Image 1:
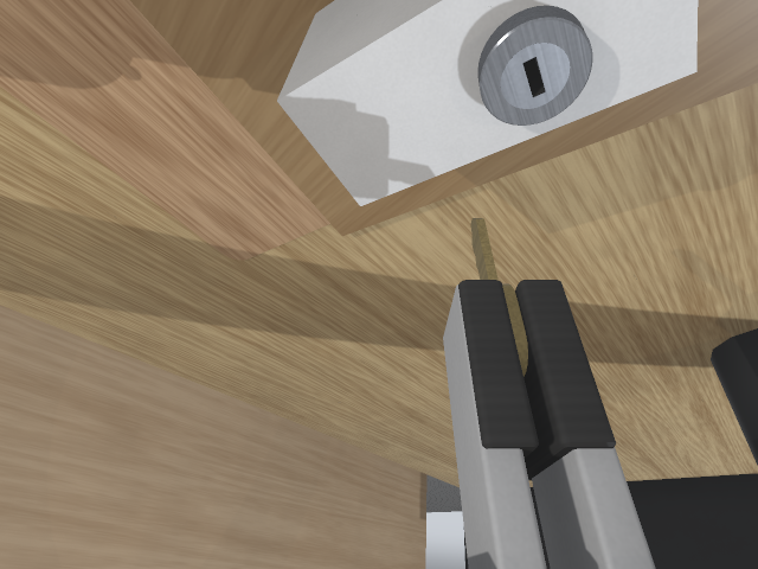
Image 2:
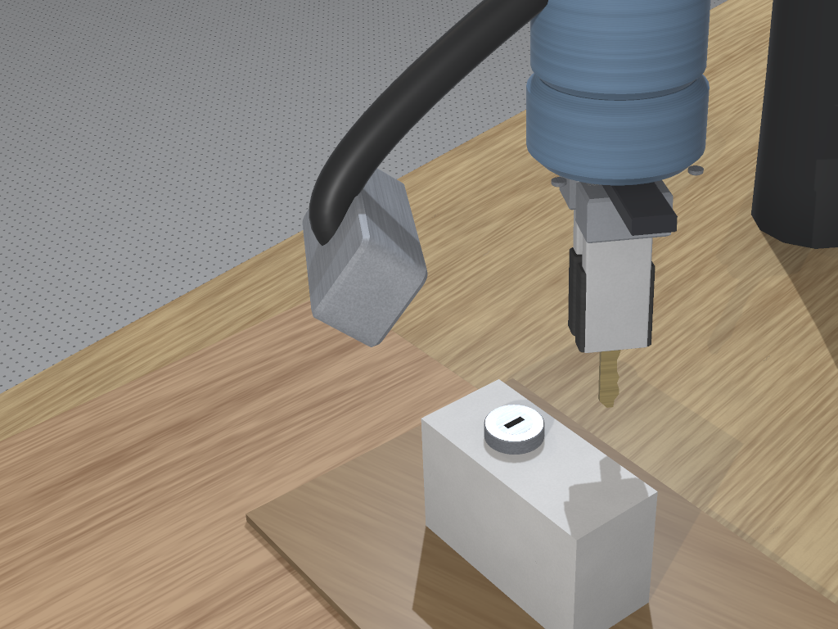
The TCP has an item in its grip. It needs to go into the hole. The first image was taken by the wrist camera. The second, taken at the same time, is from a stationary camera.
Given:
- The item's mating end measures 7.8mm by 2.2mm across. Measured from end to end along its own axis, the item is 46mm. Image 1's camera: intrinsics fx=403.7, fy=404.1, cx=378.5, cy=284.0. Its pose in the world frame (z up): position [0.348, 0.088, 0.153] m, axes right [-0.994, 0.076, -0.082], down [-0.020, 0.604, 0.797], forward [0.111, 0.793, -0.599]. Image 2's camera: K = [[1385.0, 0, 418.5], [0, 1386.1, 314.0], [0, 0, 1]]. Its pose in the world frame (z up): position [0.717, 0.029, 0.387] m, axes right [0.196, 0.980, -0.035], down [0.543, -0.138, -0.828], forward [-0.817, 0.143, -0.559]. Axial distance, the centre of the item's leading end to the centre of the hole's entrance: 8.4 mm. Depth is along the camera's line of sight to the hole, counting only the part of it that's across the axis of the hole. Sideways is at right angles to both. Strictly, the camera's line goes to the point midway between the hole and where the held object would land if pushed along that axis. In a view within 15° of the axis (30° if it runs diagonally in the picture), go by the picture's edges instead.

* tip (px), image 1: [475, 221]
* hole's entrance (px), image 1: [534, 77]
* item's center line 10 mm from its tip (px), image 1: [481, 249]
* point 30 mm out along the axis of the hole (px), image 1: [561, 166]
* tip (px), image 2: [609, 405]
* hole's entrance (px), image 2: [514, 422]
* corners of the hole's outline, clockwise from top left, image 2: [503, 425], [520, 416], [525, 419], [508, 428]
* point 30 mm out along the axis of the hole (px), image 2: [514, 357]
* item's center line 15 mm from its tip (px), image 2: [610, 370]
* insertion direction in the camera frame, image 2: [0.04, 0.83, 0.56]
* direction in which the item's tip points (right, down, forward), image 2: [0.04, 0.87, 0.49]
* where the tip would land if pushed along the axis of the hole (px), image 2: [608, 423]
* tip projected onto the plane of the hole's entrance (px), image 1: [473, 200]

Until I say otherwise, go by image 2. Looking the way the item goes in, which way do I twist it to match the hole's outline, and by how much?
Counterclockwise, 30°

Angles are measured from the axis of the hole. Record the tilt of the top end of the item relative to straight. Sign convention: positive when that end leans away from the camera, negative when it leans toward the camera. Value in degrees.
5°

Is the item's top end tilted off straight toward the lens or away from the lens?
Away from the lens, 5 degrees.

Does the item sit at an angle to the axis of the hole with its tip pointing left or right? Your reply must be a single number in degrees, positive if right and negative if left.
1

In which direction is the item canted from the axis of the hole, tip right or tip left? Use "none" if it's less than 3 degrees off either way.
none
